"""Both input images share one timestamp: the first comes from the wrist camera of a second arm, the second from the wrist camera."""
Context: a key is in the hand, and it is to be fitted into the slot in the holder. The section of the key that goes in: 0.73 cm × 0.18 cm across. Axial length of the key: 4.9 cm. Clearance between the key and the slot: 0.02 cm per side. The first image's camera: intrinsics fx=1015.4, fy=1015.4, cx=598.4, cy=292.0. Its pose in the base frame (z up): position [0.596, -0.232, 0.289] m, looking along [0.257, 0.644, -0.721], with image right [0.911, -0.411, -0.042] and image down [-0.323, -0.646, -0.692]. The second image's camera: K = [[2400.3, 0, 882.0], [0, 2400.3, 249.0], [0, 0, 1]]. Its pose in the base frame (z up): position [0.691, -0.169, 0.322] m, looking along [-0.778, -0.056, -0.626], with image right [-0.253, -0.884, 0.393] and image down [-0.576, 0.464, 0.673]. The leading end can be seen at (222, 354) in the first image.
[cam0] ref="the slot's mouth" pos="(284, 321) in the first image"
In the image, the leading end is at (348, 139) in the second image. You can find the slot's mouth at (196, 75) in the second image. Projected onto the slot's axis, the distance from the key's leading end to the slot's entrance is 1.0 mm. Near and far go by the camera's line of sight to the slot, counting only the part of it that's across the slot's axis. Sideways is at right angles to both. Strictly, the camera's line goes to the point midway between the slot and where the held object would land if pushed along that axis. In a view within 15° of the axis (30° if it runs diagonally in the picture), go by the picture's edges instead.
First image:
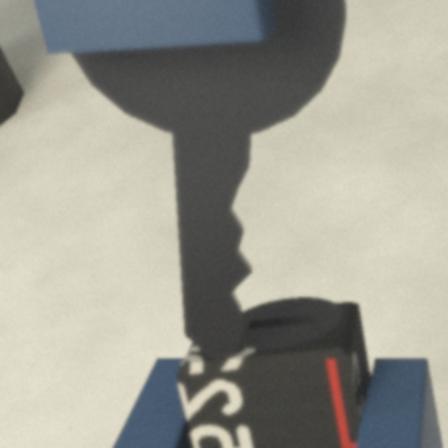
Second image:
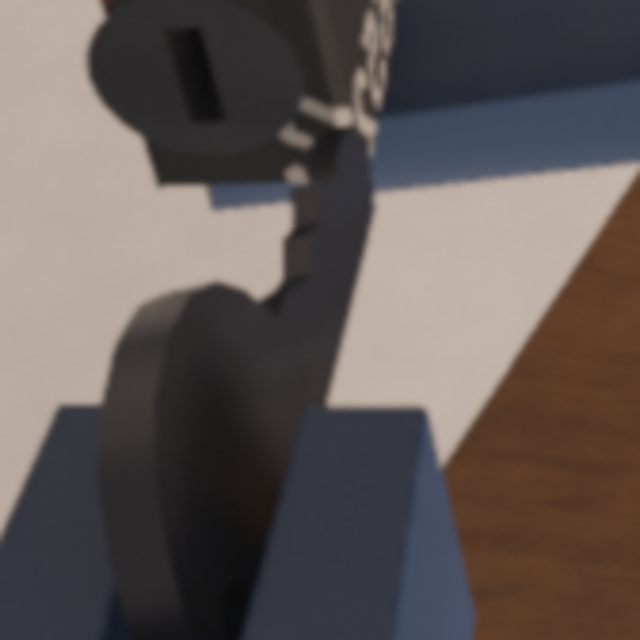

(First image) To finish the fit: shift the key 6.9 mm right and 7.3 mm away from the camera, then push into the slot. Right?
Not yet. Swing the key's tail end 9° left, pivoting on its leading end. Twist it 13° clockwise, as seen from its tail end. Then make that move, and slide it straight in.
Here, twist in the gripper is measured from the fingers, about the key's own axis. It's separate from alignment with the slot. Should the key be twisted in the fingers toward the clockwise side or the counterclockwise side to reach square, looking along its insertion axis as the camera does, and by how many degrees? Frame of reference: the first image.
the clockwise side, 13 degrees
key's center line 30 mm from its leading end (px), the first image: (210, 72)
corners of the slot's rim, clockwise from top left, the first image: (251, 320), (319, 314), (317, 322), (247, 329)
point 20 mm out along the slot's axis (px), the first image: (250, 153)
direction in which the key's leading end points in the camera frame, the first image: [-0.11, 0.91, 0.40]
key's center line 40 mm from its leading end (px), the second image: (228, 574)
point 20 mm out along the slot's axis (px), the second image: (137, 305)
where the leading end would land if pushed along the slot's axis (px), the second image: (350, 129)
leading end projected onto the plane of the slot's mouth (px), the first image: (224, 362)
